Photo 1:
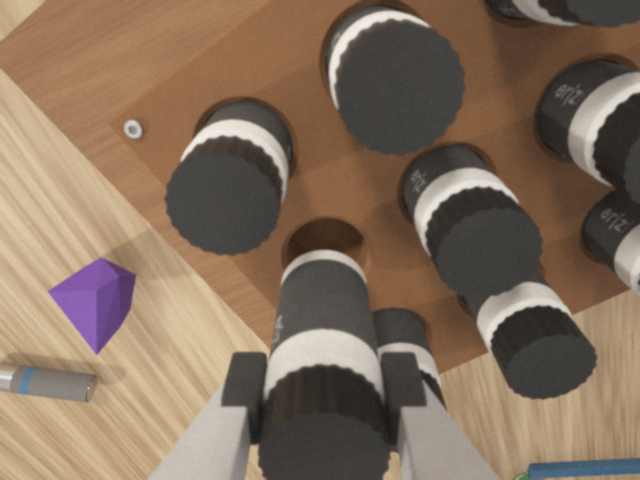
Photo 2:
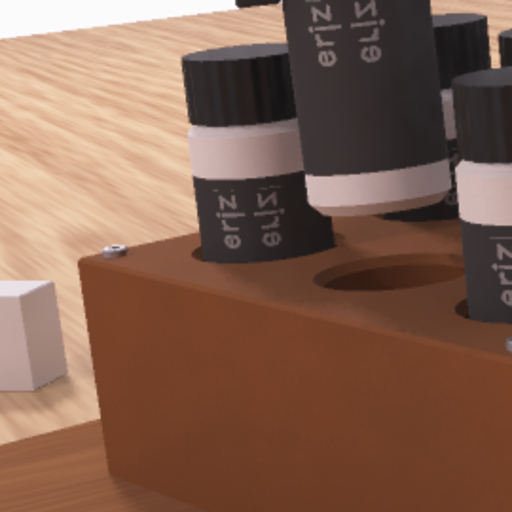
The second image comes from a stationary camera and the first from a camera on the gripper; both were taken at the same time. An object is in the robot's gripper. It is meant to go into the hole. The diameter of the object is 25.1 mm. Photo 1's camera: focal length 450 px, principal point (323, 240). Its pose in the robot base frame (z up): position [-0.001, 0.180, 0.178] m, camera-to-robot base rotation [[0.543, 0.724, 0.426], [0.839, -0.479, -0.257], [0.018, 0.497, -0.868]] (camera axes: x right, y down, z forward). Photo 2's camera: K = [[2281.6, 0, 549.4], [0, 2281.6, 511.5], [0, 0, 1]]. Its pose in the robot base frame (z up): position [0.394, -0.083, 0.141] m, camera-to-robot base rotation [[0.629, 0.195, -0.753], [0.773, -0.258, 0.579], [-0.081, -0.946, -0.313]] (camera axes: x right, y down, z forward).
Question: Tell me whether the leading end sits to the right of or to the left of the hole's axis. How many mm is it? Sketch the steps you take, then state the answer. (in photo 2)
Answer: Leading end at (381, 206), hole at (395, 271)
Gap along the axis ≈ 12.2 mm
Pushed straight in, it lands at (389, 274)
Its miss has a component of 7.1 px left
Scale that way ≈ 5.67 px/mm
Offset = 7.1 / 5.67 = 1.3 mm
Answer: 1.3 mm left

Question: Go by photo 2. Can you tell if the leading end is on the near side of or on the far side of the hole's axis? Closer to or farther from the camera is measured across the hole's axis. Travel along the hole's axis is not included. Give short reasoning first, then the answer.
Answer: Photo 2: leading end at (381, 206), hole at (395, 271)
Photo 1: leading end at (323, 284), hole at (327, 256)
Let g be the gap along the axis, d the offset away from photo 2's camera, and s the offset to the right in photo 2
s ≈ -1.3 mm
In photo 2 it looks 11.5 mm out along the axis: 0.98 g + 0.21 d = 11.5
In photo 1 it looks 8.2 mm out along the axis: 0.53 g - 0.85 d + 0.05 s = 8.2
Solving: g = 12.2 mm, d = -2.1 mm
Answer: Near side

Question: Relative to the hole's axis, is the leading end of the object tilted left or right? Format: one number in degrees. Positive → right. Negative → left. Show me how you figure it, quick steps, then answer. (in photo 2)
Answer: Leading end at (381, 206)
30 mm back along its center line: (360, 31)
If it were straight, that would be at (363, 32)
The difference has a component of 3.4 px left
At about 5.86 px/mm, that's 3.4 / 5.86 = 0.6 mm
Its tail end leans asin(0.6 / 30) = 1° that way, so its leading end points right
Answer: 1

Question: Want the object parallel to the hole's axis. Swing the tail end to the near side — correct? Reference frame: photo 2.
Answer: Yes
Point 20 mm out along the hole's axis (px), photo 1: (328, 294)
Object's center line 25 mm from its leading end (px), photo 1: (323, 337)
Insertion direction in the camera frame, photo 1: [-0.02, -0.50, 0.87]
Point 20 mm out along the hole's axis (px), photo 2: (384, 159)
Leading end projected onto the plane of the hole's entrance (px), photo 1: (323, 262)

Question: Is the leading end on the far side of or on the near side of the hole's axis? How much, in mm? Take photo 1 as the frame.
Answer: 2.0 mm to the far side

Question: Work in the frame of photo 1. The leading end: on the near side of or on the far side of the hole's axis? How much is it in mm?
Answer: 2.0 mm to the far side
